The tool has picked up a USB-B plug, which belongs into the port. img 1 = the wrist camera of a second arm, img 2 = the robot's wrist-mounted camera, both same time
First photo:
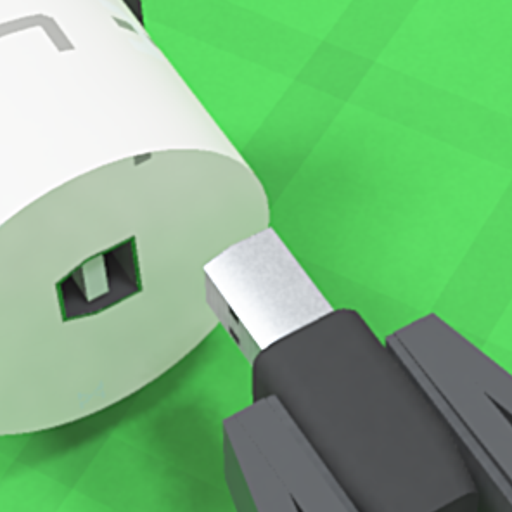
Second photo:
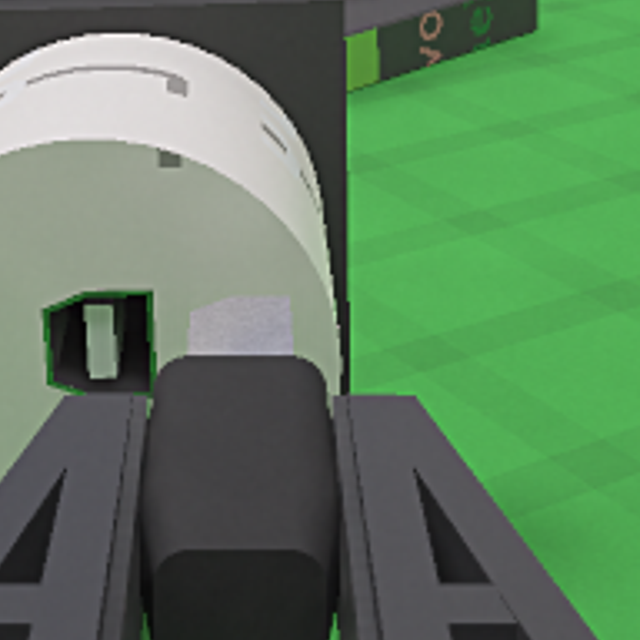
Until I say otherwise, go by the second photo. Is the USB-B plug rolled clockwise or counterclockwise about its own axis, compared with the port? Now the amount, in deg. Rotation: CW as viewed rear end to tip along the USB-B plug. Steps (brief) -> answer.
Across its tip, its midline runs from (190, 345) to (289, 345)
Matched to the port, that would run from (190, 346) to (289, 343)
So it's rolled about 2° clockwise
Answer: 2° clockwise
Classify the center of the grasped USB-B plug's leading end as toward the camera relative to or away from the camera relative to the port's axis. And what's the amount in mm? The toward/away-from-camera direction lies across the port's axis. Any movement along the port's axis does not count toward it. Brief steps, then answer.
The second photo: tip at (240, 345), port at (100, 345)
The first photo: tip at (237, 266), port at (98, 282)
Let g be the gap along the axis, d the offset away from the second photo's camera, and s the offset to the right in the second photo
s ≈ 10.7 mm
In the second photo it looks -1.9 mm out along the axis: 0.44 g + 0.89 d - 0.08 s = -1.9
In the first photo it looks 6.1 mm out along the axis: 0.84 g + 0.51 d + 0.2 s = 6.1
Solving: g = 7.8 mm, d = -5.0 mm
Answer: 5.0 mm toward
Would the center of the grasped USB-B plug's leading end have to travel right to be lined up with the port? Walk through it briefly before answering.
Tip at (240, 345), port at (100, 345)
Gap along the axis ≈ 7.7 mm
Pushed straight in, it lands at (240, 302)
Its miss has a component of 135.1 px right
Scale that way ≈ 12.66 px/mm
Offset = 135.1 / 12.66 = 10.7 mm
Answer: No
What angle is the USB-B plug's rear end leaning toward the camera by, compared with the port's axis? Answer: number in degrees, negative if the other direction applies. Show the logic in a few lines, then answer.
If it were straight, the USB-B plug would be seen about 26° from end-on
It's seen about 26° from end-on
Its rear end leans 26 - 26 = 0°
Answer: 0
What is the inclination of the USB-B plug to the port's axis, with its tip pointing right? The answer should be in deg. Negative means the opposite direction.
0
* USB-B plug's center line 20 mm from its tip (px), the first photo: (348, 419)
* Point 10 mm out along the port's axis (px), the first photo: (148, 356)
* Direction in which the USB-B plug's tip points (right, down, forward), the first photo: [-0.54, -0.67, 0.51]
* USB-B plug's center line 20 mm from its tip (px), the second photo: (240, 486)
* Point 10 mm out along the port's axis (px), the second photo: (88, 405)
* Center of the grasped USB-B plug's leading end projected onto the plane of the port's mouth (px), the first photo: (197, 212)
